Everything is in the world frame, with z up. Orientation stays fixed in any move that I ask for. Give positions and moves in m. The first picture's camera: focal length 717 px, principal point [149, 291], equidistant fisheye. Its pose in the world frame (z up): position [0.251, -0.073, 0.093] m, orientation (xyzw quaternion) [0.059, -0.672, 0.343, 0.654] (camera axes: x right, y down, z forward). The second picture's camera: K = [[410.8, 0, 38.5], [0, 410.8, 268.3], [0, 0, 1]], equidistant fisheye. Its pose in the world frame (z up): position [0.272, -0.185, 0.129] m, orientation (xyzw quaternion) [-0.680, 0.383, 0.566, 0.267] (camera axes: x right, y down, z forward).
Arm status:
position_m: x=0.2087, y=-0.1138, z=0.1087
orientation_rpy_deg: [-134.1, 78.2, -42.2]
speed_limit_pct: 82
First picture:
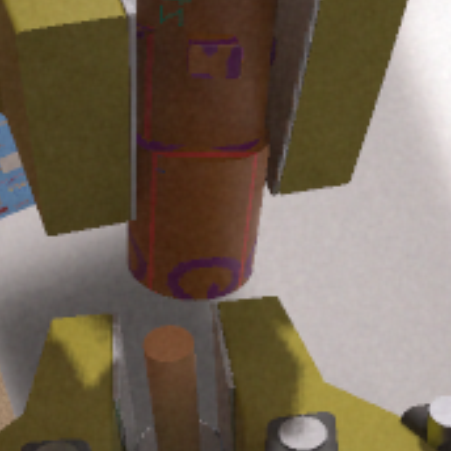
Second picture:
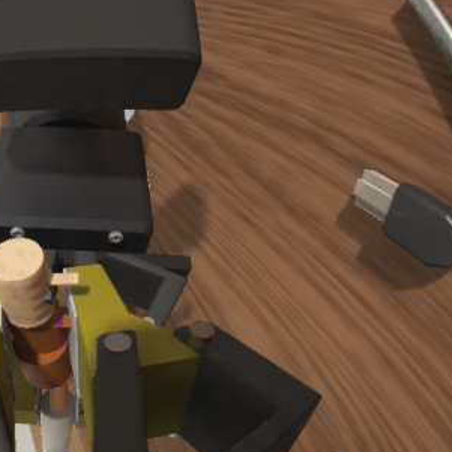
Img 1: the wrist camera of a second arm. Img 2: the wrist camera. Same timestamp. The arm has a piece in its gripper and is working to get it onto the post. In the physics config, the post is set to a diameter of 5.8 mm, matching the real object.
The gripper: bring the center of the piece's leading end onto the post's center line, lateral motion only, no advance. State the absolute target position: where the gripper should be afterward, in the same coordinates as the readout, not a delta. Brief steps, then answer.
Now at x=0.2087, y=-0.1138, z=0.1087
Move by x=0.0006, y=0.0004, z=-0.0034
x: 0.2087 + 0.0006 = 0.2093
y: -0.1138 + 0.0004 = -0.1134
z: 0.1087 - 0.0034 = 0.1053
Answer: x=0.2093, y=-0.1134, z=0.1053
